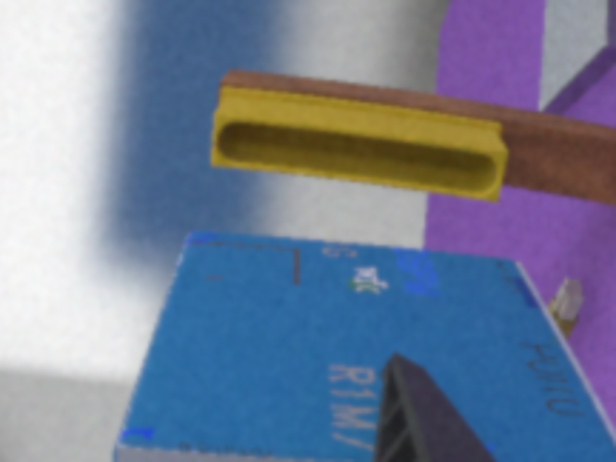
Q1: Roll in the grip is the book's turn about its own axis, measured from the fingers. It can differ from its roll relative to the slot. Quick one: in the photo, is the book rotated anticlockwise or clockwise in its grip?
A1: It's rotated anticlockwise in its grip.

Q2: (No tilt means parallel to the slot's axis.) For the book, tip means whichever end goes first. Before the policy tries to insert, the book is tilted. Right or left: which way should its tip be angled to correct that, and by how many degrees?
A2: Right, 3 degrees

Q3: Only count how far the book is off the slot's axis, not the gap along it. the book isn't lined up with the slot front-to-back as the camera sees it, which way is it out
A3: back, away from the camera

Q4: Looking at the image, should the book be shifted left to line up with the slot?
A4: No

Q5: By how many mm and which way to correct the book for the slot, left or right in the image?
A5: 2.0 mm right

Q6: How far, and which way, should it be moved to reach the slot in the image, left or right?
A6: 2.0 mm right
